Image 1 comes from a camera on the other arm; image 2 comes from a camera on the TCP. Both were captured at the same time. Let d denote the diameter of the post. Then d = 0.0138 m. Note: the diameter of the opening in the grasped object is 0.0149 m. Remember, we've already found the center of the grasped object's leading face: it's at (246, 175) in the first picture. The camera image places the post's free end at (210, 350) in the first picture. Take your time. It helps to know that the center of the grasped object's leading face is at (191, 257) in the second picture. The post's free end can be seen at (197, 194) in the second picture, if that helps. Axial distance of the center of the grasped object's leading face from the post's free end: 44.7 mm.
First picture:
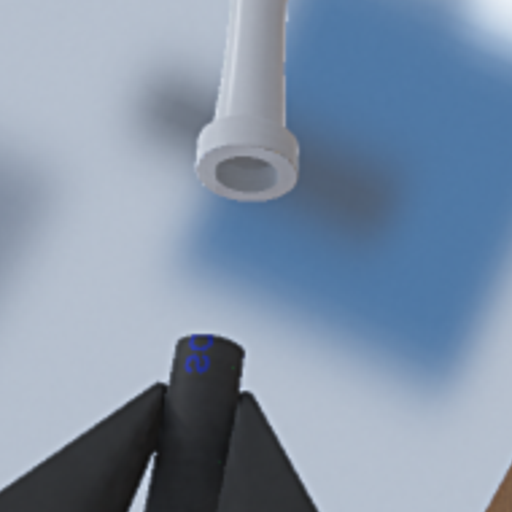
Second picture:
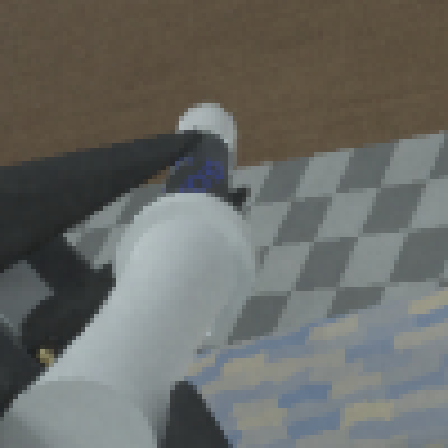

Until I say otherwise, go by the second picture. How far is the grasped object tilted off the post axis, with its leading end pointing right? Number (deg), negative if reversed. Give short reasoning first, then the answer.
Leading end at (191, 257)
50 mm back along its center line: (135, 354)
If it were straight, that would be at (177, 351)
The difference has a component of 42.7 px left
At about 7.49 px/mm, that's 42.7 / 7.49 = 5.7 mm
Its rear end leans asin(5.7 / 50) = 7° that way, so its leading end points right
Answer: +7

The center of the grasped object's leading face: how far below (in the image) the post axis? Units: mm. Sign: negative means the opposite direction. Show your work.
Leading end at (191, 257), post at (197, 194)
Gap along the axis ≈ 44.7 mm
Pushed straight on, it lands at (199, 203)
Its miss has a component of 8.9 px down in the image
Scale that way ≈ 4.68 px/mm
Offset = 8.9 / 4.68 = 1.9 mm
Answer: +1.9
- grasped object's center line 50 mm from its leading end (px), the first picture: (258, 14)
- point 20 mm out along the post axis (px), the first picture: (224, 266)
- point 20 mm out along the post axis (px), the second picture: (194, 215)
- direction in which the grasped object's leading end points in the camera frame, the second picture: [0.02, -0.20, 0.98]
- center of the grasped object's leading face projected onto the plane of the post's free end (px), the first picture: (219, 348)

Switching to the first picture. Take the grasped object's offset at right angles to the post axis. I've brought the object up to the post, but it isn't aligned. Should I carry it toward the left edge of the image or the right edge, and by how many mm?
The left edge, 1.6 mm

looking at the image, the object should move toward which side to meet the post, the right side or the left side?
the left side
